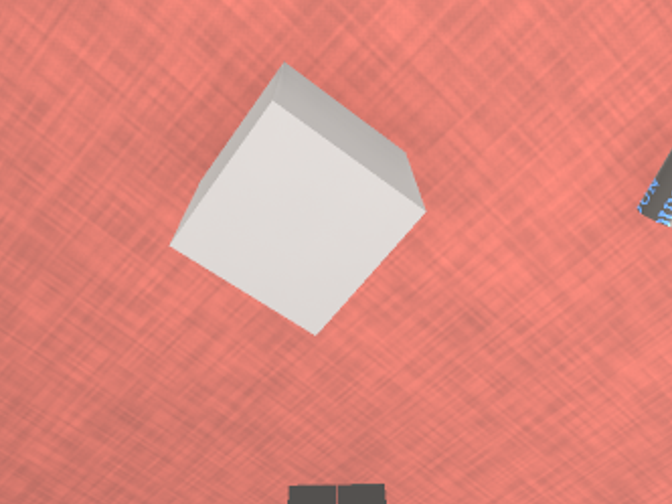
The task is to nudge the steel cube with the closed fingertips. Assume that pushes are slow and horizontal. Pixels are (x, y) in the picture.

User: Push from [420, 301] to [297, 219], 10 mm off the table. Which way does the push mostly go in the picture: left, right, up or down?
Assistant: left

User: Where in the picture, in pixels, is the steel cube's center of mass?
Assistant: [299, 194]

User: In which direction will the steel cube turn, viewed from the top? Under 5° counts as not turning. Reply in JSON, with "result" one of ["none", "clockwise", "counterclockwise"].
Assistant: {"result": "clockwise"}
